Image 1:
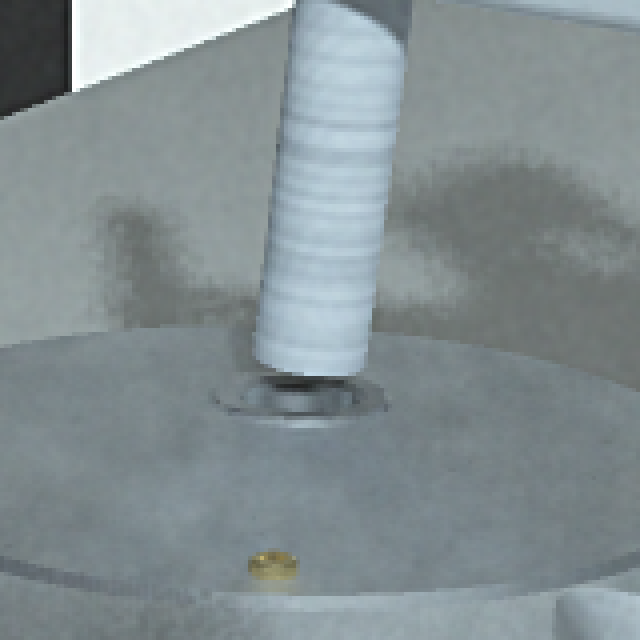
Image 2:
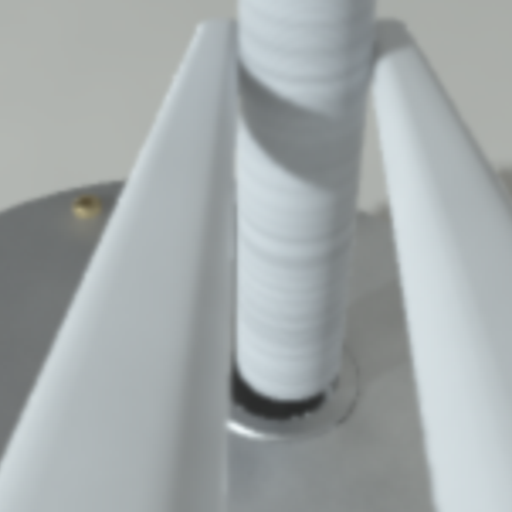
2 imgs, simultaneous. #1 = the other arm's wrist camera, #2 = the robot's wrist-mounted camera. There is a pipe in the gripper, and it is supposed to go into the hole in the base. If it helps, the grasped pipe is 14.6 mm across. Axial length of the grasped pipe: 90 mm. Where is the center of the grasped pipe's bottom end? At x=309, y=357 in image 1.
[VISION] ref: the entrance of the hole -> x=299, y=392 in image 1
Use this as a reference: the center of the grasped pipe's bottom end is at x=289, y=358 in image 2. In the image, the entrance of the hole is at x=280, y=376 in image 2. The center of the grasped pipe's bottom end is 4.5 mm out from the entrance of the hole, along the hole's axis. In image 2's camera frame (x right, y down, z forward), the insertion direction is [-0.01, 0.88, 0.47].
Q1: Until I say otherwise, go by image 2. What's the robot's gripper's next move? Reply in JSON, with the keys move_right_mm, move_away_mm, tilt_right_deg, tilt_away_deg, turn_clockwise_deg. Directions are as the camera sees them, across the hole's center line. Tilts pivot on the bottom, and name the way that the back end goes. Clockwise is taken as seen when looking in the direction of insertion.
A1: {"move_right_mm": -1.2, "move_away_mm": 0.5, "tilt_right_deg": 0, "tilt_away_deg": 5, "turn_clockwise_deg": 0}
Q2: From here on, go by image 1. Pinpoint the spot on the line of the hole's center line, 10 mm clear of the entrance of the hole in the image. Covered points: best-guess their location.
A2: x=302, y=317
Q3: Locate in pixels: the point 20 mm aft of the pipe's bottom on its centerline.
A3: x=328, y=207
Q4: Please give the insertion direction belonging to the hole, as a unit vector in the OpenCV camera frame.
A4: [-0.01, 0.94, 0.34]
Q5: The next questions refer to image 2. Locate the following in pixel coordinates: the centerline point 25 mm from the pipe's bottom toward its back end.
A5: x=295, y=237
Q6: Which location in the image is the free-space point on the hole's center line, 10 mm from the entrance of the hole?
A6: x=281, y=328
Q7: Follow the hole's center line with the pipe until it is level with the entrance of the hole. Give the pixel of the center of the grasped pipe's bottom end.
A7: x=288, y=378
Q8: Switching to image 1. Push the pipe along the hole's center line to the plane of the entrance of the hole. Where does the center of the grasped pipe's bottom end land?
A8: x=307, y=391
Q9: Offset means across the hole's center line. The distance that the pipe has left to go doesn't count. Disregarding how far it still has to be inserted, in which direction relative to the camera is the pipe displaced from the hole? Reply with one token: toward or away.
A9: away
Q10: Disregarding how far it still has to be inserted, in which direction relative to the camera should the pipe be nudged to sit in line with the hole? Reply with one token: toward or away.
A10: toward
